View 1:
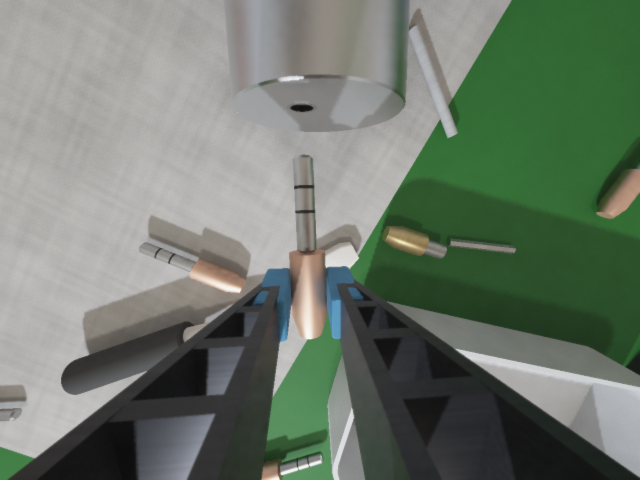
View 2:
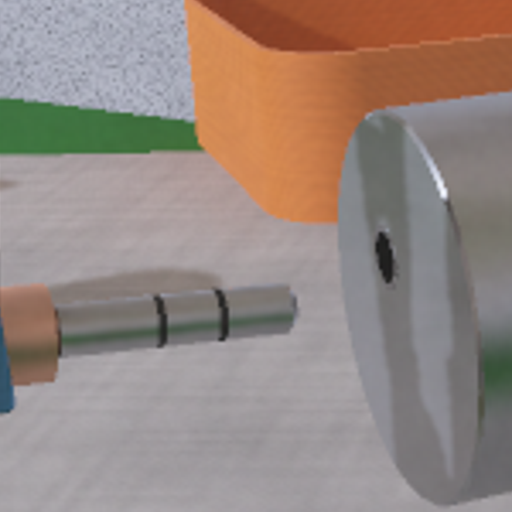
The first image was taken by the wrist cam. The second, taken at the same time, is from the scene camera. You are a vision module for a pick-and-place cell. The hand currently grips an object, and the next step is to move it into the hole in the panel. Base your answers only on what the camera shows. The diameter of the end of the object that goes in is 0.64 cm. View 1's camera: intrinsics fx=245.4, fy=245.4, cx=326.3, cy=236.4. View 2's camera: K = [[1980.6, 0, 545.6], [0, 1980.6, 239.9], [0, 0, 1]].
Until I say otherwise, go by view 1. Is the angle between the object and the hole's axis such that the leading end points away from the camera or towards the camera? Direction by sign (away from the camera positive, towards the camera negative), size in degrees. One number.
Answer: 4
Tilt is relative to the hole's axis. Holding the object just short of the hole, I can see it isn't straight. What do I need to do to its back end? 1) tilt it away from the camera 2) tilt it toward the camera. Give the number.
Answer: 1
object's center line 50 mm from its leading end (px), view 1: (309,311)
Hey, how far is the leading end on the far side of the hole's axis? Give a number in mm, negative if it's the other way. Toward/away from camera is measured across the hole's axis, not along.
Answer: 4
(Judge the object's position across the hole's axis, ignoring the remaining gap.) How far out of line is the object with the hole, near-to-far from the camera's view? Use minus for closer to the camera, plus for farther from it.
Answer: +4 mm
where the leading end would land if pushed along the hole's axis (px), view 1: (301,112)
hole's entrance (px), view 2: (385,257)
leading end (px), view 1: (302,156)
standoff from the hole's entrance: 12 mm
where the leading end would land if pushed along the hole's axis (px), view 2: (386,290)
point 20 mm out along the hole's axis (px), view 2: (230,283)
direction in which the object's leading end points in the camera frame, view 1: [-0.03, -0.99, -0.12]
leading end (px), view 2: (292,307)
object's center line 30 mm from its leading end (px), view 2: (47,332)
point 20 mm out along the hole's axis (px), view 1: (304,180)
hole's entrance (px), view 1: (301,108)
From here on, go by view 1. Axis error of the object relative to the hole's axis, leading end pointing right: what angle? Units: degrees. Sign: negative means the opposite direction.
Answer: -1
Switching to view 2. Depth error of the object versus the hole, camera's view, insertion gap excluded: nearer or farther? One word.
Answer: farther
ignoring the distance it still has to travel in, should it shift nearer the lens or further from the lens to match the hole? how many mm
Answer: nearer the lens, 2 mm
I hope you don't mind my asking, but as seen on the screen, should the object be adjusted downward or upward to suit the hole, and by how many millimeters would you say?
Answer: Upward, 4 mm
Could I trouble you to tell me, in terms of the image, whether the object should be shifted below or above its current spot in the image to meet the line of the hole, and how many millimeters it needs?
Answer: Above, 4 mm
